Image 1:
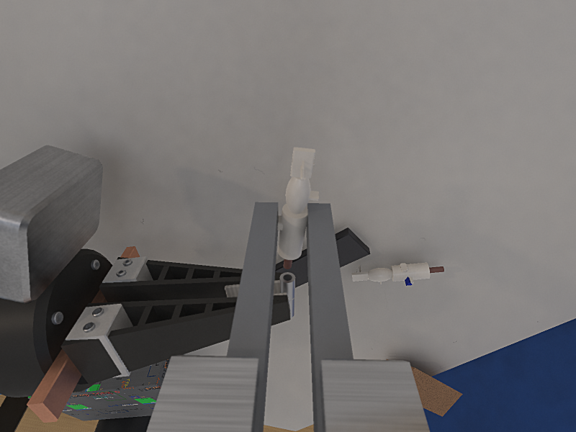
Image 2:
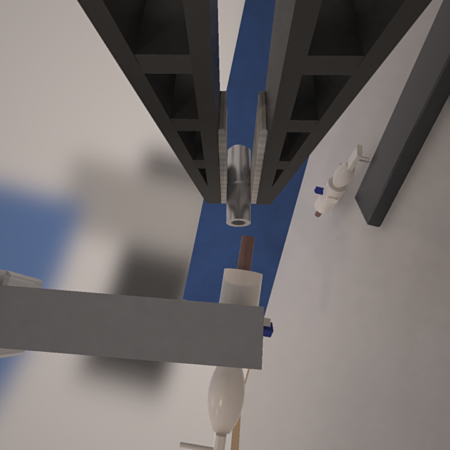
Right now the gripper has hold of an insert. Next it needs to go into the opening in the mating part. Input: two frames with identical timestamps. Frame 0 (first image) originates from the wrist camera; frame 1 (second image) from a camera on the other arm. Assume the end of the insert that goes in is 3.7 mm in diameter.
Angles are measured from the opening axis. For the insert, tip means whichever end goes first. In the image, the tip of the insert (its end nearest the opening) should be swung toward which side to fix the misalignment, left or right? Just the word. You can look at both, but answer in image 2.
left

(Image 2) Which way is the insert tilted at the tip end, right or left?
Right

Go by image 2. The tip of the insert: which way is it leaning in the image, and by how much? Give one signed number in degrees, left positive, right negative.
-8°

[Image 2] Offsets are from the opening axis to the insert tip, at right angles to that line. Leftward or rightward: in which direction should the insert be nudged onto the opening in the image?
Leftward

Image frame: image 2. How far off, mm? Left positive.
-3 mm

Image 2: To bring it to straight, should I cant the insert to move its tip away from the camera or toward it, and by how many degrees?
Tip away from the camera, 5°
